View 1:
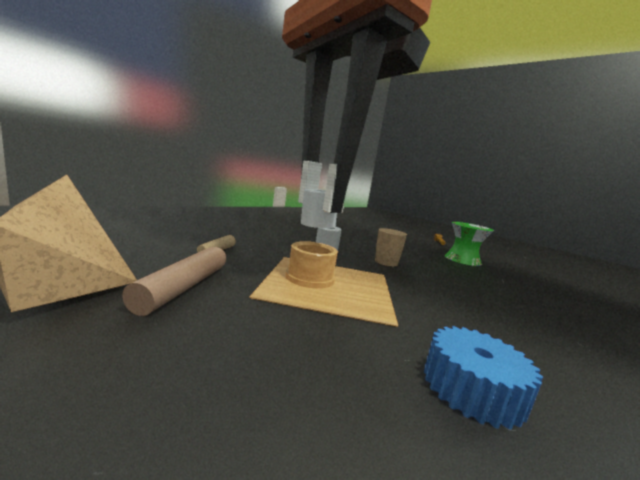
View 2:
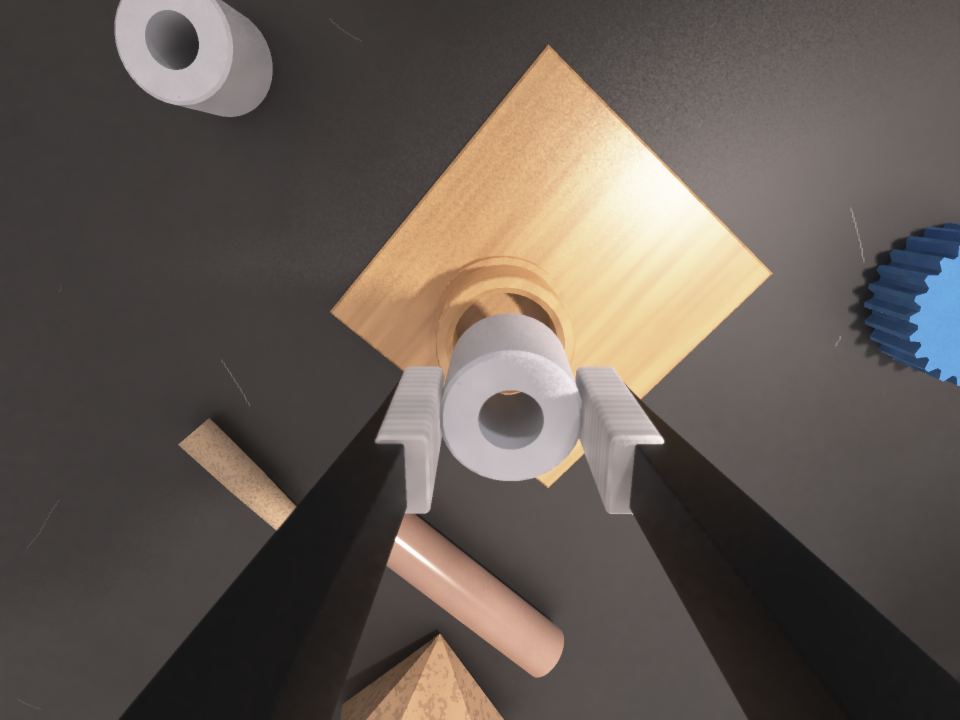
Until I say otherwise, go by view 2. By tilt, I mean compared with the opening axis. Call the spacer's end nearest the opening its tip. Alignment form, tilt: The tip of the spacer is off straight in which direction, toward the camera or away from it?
The tip is off straight by 2° toward the camera.

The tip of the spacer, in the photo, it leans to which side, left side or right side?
right
